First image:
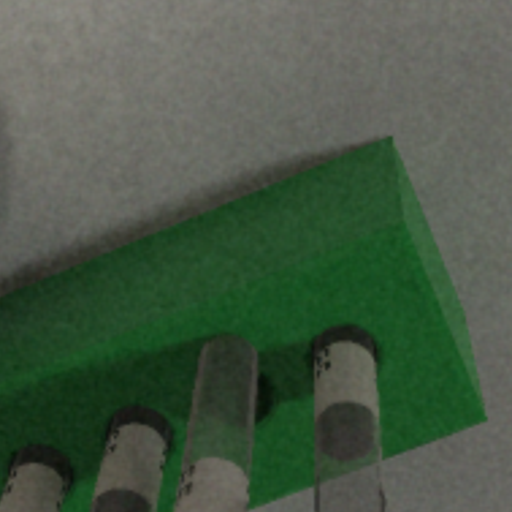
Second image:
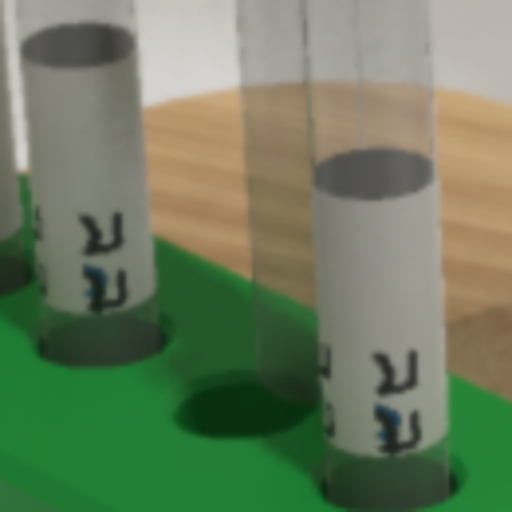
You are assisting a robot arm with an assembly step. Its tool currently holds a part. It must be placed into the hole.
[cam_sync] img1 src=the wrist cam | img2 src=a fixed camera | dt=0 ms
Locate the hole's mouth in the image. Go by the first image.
(240, 399)
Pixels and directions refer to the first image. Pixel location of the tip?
(229, 359)
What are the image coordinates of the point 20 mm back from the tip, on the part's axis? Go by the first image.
(222, 420)
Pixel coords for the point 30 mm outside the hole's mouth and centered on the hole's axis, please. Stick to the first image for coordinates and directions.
(230, 498)
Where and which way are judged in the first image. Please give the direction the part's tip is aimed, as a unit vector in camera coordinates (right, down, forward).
[0.00, -0.44, 0.90]
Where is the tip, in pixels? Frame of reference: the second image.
(317, 379)
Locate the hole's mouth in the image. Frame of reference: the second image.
(240, 404)
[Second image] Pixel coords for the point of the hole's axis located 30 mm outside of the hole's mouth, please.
(216, 20)
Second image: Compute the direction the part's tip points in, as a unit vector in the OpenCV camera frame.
[0.04, 0.86, 0.51]
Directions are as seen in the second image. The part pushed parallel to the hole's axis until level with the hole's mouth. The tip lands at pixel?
(317, 381)
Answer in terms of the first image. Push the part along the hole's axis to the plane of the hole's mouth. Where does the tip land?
(229, 359)
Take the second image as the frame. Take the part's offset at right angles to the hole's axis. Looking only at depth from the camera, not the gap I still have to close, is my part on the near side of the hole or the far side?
It's on the far side.
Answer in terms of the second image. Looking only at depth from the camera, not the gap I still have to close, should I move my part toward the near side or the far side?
Toward the near side.
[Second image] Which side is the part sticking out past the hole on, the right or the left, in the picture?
right
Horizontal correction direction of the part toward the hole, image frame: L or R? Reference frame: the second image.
L
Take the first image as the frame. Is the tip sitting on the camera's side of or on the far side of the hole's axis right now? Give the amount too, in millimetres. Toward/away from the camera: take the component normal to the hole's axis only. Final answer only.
6.1 mm to the camera's side
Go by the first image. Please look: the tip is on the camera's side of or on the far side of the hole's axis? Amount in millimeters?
6.1 mm to the camera's side
